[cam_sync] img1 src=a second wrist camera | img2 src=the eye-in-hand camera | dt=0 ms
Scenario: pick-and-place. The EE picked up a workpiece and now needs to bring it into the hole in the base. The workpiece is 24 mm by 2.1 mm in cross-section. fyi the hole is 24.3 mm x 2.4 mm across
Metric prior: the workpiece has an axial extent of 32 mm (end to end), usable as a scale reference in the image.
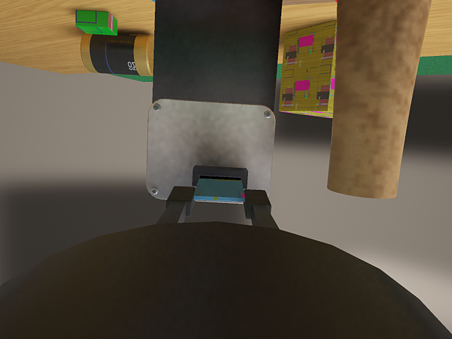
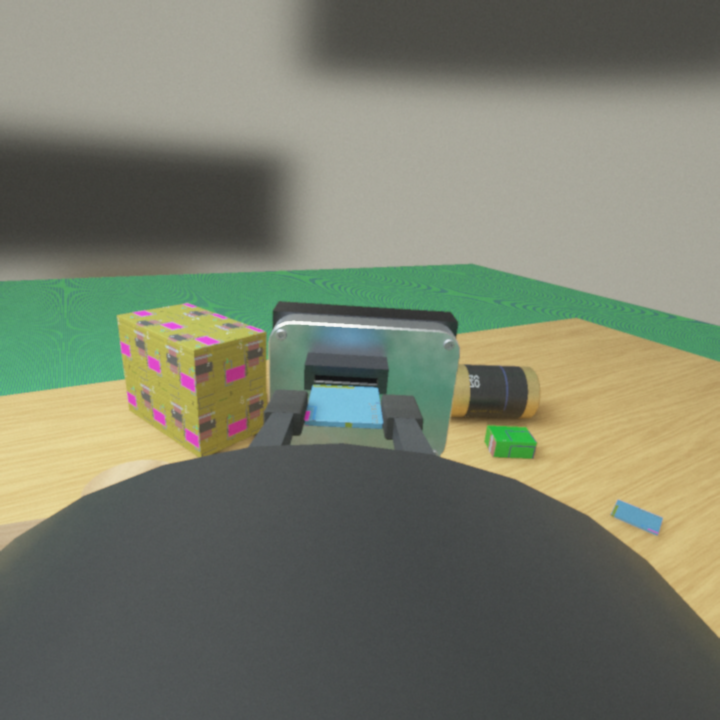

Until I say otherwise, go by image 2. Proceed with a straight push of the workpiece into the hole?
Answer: No. Tilt the workpiece's back end 5° away from the camera, pivoting on its leading end. Then guide it straight in.
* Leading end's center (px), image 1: [220, 181]
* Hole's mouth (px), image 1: [220, 178]
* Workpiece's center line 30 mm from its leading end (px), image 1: [219, 197]
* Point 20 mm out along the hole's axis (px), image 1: [219, 184]
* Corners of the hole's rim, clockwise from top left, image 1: [199, 175], [240, 177], [240, 181], [199, 179]
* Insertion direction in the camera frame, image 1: [-0.03, -0.12, 0.99]
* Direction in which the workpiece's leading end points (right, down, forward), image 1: [-0.02, -0.21, 0.98]
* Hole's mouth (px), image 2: [346, 379]
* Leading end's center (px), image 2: [345, 388]
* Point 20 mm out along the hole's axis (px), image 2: [344, 402]
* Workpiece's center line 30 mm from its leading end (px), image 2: [343, 421]
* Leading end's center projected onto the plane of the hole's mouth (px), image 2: [345, 379]
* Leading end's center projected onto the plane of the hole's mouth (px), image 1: [220, 178]

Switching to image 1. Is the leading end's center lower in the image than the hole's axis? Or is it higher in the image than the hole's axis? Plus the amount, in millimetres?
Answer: 0.0 mm

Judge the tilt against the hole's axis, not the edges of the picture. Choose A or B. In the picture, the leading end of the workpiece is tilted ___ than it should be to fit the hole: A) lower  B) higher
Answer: B

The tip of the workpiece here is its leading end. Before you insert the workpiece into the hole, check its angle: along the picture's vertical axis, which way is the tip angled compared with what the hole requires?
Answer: Up
